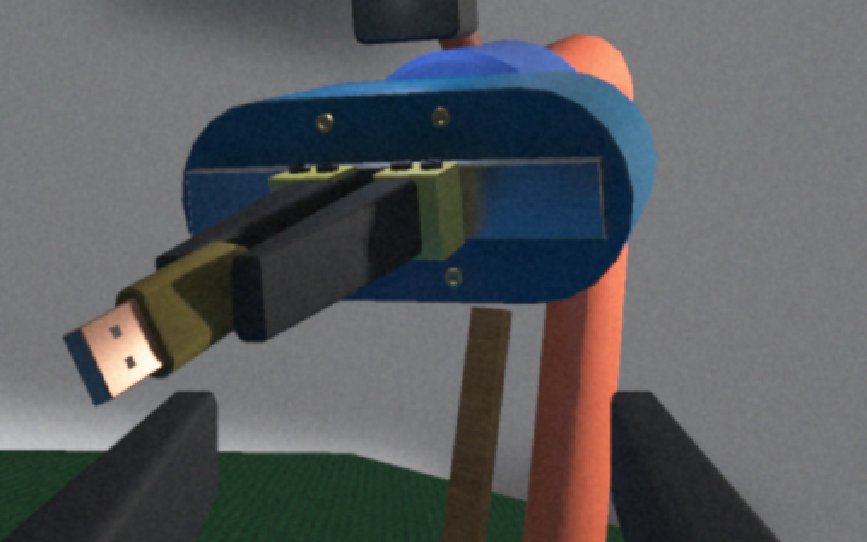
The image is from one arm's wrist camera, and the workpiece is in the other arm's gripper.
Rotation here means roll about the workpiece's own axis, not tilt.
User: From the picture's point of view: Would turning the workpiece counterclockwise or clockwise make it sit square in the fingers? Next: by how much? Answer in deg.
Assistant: 23° clockwise
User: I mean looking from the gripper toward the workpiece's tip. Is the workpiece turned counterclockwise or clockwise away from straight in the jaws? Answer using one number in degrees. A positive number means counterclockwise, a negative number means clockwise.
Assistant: -23
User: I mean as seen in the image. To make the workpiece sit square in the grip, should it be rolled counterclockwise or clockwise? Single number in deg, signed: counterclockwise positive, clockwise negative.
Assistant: -23
